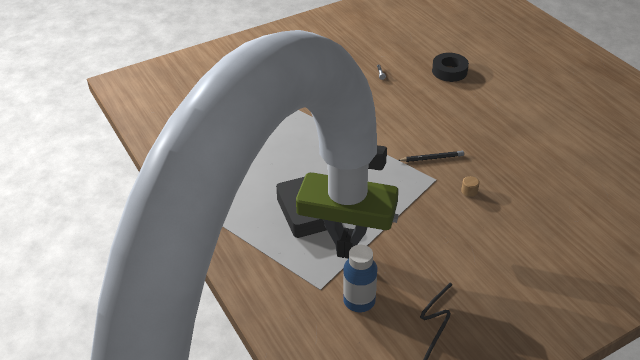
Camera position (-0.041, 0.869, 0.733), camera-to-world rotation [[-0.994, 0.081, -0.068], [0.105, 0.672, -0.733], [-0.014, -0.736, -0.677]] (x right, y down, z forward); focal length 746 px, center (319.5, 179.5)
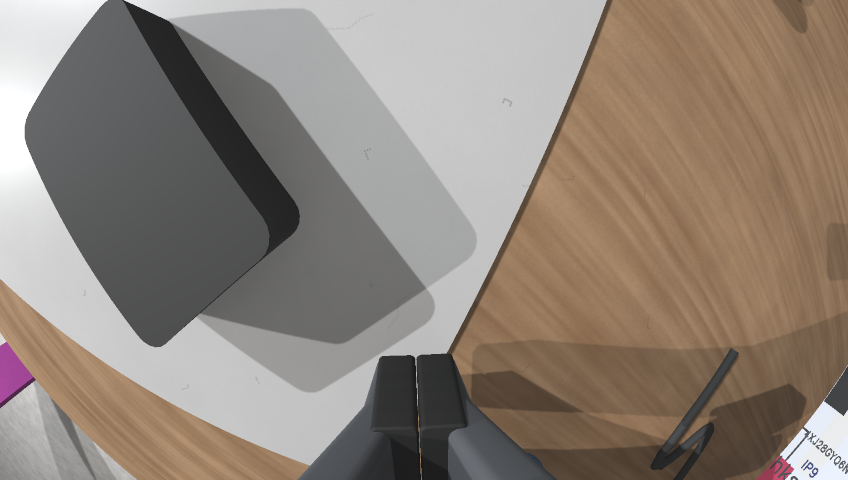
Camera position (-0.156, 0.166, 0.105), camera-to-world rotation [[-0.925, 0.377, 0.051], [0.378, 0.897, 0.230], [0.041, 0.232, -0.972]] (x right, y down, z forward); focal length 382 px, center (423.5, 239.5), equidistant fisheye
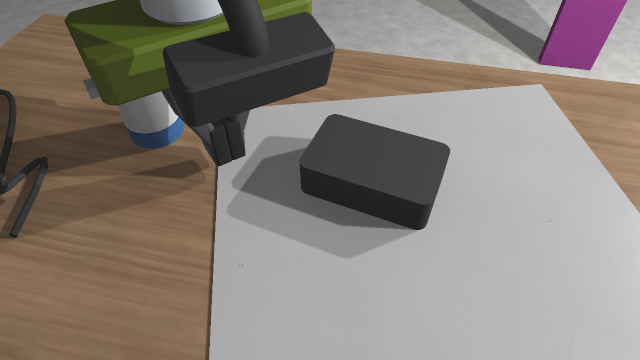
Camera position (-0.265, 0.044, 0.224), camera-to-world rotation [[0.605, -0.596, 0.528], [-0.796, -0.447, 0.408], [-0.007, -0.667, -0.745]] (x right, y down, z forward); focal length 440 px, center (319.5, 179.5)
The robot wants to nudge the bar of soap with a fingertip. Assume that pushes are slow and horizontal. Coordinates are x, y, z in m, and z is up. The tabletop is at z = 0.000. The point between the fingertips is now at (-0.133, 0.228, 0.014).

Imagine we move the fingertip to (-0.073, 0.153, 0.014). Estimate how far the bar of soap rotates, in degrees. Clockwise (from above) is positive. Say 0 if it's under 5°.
27
